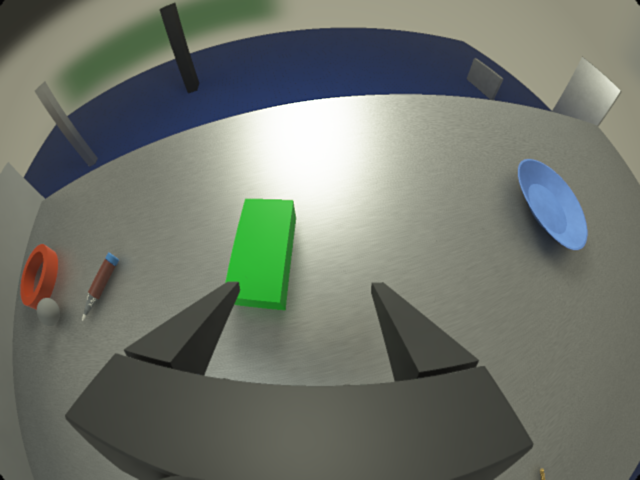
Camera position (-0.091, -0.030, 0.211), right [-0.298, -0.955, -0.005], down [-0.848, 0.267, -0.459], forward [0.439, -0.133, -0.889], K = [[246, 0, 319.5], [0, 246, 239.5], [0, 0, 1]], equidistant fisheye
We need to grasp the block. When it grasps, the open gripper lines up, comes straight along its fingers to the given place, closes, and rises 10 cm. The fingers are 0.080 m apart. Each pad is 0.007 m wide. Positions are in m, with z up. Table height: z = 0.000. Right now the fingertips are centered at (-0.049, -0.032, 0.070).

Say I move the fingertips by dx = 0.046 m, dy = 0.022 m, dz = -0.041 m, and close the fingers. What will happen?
It's held firmly, and lifts cleanly.

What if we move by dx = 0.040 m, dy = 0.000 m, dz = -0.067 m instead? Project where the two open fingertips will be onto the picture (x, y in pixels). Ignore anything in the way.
(254, 267) and (341, 267)

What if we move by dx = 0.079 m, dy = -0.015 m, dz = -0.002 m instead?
(245, 186) and (349, 184)
